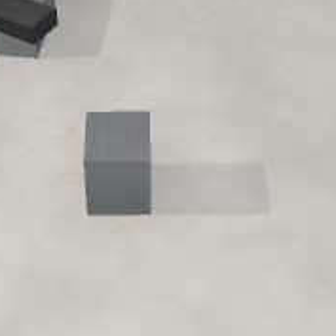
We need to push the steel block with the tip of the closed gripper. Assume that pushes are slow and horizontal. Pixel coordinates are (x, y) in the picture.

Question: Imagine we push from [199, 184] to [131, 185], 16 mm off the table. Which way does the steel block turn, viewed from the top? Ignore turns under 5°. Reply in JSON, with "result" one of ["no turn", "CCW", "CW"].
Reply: {"result": "CW"}
